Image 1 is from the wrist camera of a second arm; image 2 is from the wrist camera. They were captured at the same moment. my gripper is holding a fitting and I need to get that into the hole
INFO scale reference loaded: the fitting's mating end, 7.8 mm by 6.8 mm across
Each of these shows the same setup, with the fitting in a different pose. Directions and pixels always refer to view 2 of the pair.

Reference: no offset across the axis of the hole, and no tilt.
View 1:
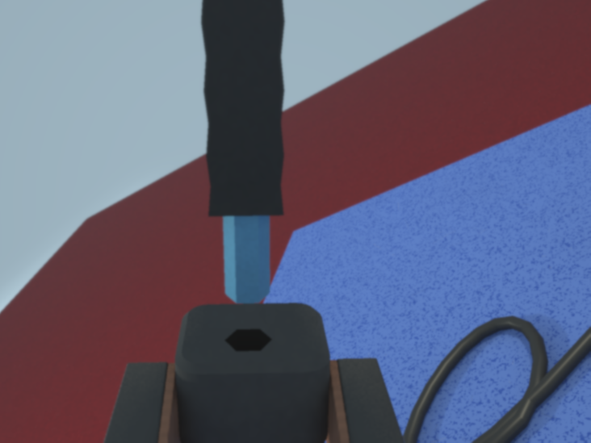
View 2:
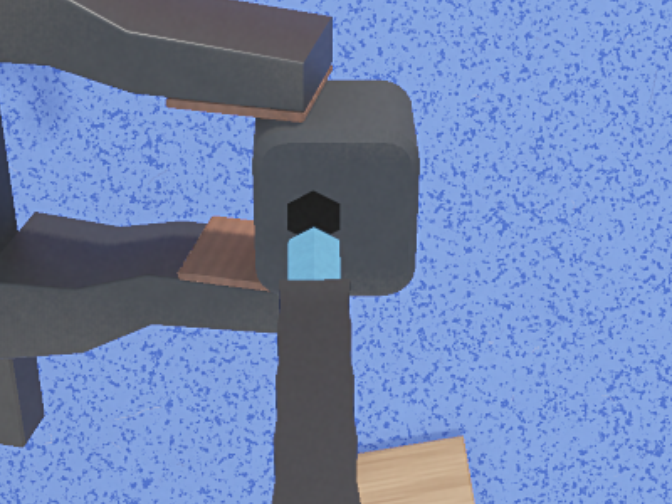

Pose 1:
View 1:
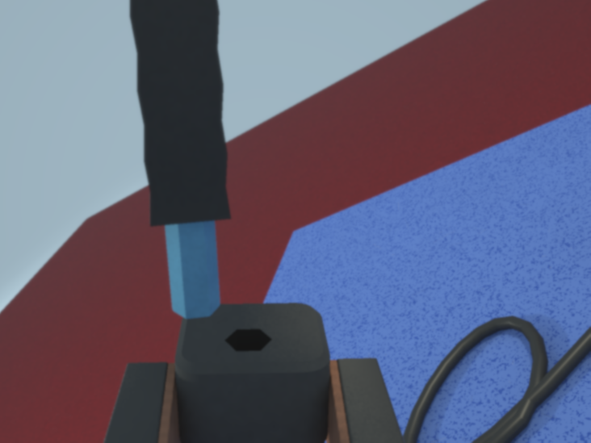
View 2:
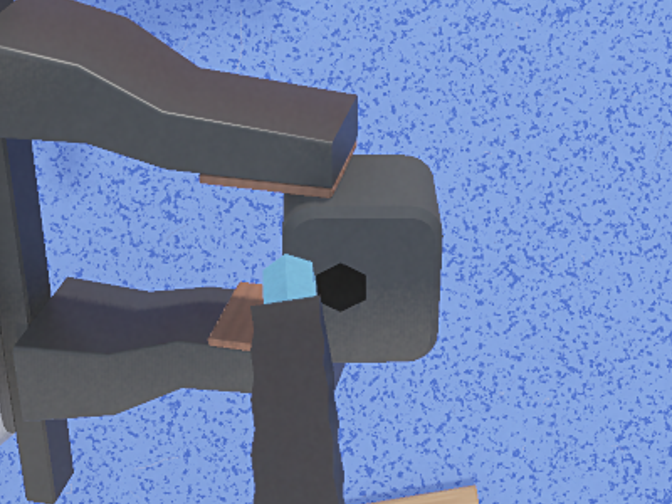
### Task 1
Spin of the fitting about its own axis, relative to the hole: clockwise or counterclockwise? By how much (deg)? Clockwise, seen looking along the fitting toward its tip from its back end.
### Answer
9 degrees counterclockwise

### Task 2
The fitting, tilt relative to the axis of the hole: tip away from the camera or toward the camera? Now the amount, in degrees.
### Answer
2 degrees away

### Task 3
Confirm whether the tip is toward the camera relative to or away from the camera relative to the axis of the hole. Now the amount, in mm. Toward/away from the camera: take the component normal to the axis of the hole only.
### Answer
8 mm toward
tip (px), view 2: (289, 277)
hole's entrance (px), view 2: (340, 287)
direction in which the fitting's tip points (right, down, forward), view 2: [-0.07, -0.50, 0.86]

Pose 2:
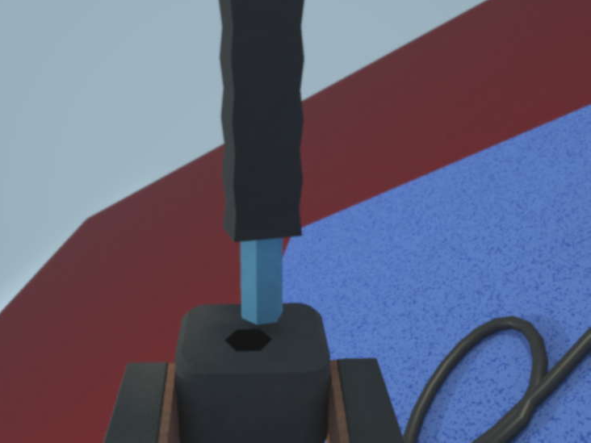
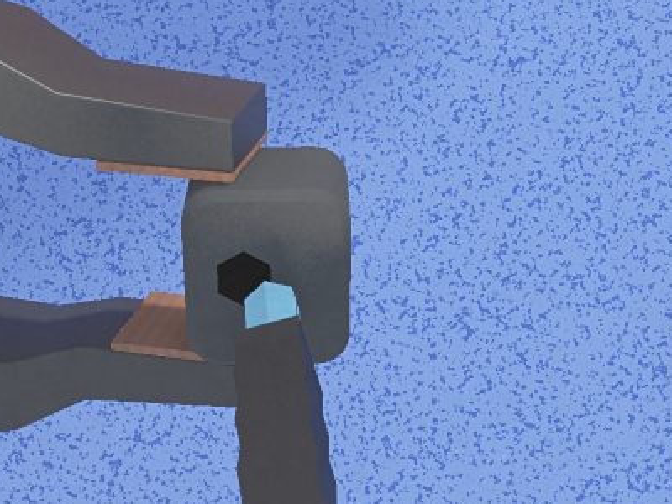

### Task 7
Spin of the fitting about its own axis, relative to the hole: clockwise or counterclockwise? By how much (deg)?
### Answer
14 degrees counterclockwise

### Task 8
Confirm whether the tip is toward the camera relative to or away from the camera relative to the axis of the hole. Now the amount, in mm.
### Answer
2 mm away
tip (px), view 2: (272, 304)
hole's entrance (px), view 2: (244, 279)
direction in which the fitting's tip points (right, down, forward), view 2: [-0.10, -0.44, 0.89]

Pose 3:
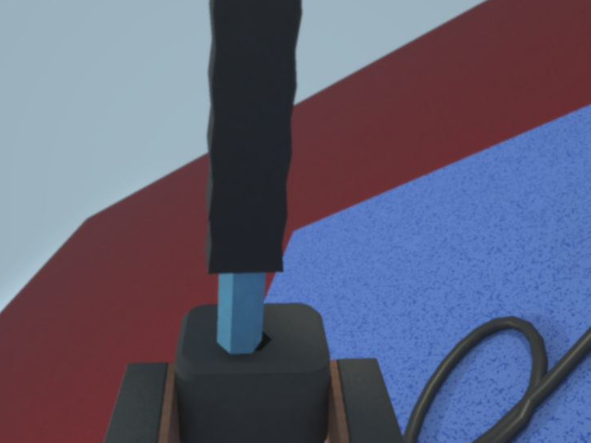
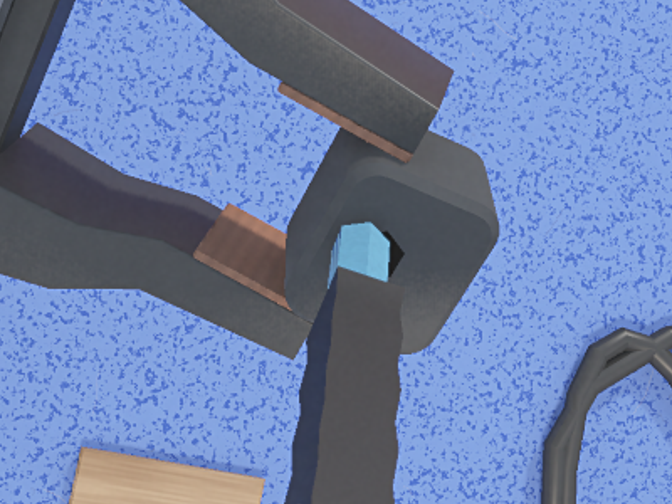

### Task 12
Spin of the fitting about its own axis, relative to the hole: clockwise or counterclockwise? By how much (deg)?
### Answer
7 degrees counterclockwise

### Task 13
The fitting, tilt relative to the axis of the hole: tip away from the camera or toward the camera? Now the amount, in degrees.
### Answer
1 degree toward

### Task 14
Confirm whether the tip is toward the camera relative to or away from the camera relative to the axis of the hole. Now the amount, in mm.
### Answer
3 mm toward
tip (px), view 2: (361, 244)
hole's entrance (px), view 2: (373, 255)
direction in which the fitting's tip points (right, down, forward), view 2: [0.05, -0.56, 0.83]

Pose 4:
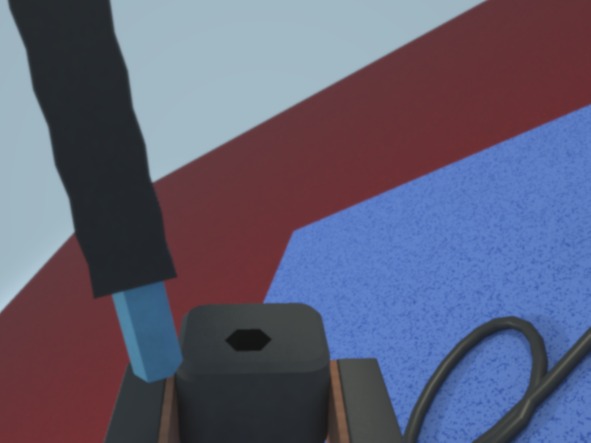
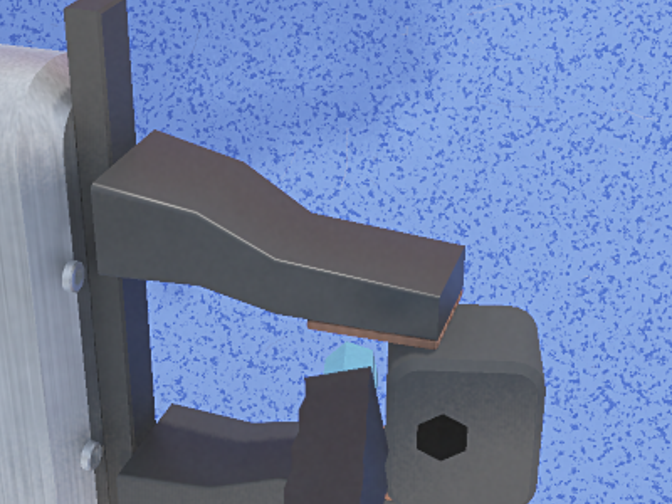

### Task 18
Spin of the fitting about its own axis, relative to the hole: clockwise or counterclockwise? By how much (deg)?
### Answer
12 degrees counterclockwise

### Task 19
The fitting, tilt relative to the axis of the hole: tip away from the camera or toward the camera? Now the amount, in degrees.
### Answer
9 degrees away

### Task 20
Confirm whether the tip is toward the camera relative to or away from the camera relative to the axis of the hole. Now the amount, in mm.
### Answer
14 mm toward
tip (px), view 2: (352, 365)
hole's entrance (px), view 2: (441, 437)
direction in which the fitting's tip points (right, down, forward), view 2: [0.03, -0.32, 0.95]
